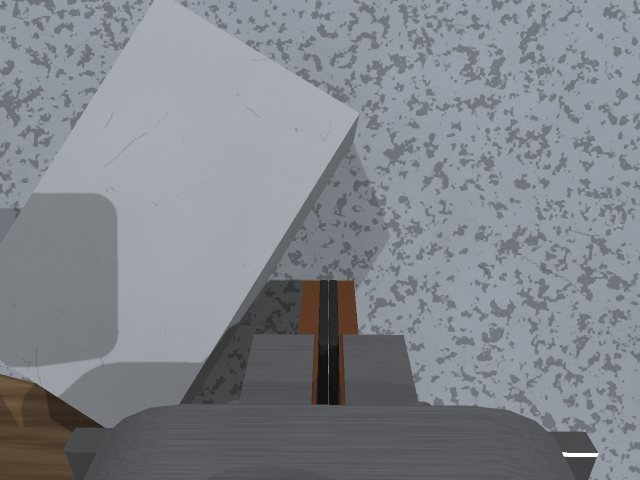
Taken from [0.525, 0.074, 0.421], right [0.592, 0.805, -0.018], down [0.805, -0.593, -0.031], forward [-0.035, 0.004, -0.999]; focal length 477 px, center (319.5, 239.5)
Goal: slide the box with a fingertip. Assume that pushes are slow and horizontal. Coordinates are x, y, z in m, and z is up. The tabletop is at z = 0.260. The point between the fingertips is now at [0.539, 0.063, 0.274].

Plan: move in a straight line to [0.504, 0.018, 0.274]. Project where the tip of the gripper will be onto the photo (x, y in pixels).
[144, 306]

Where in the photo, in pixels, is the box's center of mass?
[173, 224]

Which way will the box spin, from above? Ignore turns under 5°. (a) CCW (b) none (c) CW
c
